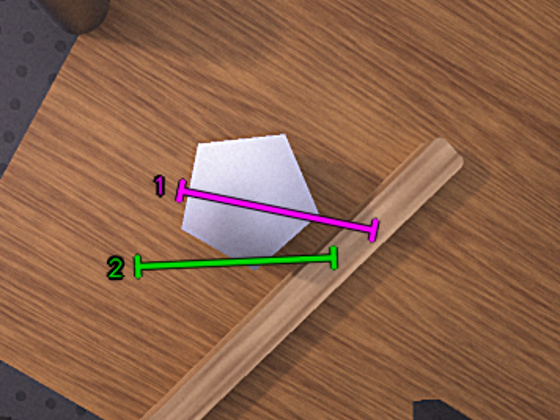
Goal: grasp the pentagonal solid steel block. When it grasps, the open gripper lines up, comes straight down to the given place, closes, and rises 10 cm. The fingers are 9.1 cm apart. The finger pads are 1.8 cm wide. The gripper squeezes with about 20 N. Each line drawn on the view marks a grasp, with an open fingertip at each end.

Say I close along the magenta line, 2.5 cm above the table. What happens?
It's held firmly, and lifts cleanly.
